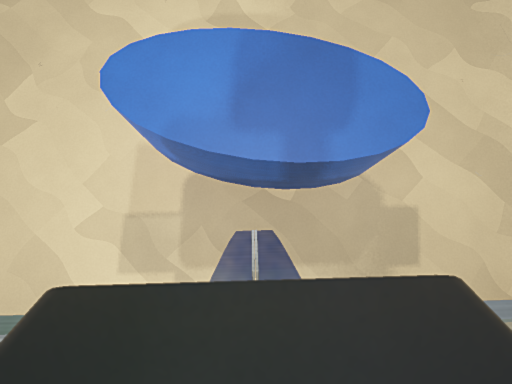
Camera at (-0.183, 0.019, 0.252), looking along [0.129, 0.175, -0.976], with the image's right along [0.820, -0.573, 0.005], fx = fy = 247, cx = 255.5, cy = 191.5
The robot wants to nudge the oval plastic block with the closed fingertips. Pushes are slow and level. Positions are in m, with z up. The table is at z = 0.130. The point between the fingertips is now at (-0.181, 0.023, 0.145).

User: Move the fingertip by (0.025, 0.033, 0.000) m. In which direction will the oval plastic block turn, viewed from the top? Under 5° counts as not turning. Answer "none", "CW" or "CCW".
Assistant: none
